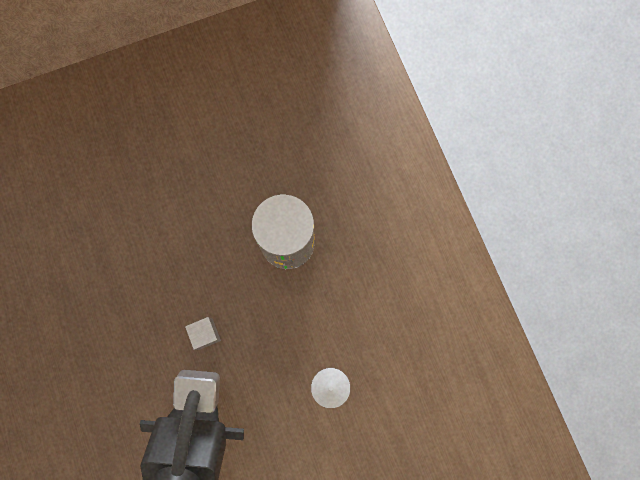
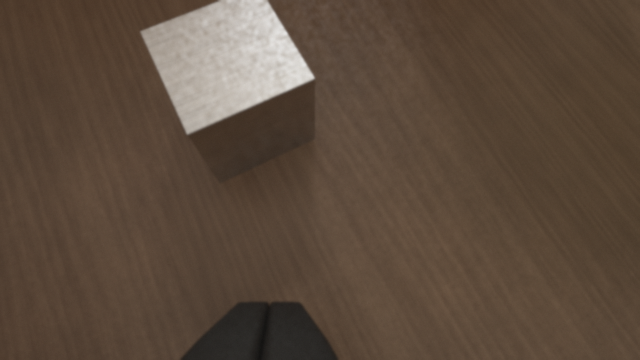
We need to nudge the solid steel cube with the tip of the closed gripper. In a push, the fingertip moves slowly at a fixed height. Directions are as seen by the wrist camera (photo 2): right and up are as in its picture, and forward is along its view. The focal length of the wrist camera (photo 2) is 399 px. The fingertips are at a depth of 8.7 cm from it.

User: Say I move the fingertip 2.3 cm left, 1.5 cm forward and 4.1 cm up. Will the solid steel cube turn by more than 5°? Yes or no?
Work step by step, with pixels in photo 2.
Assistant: The push goes from (270, 312) to (187, 130).
In photo 2, it goes mostly up.
The center of mass is at (237, 91). Projected to the push's height, it's at (235, 85).
The push's line passes left of the center of mass.
Pushing up, left of the center of mass, turns it clockwise.
Answer: Yes
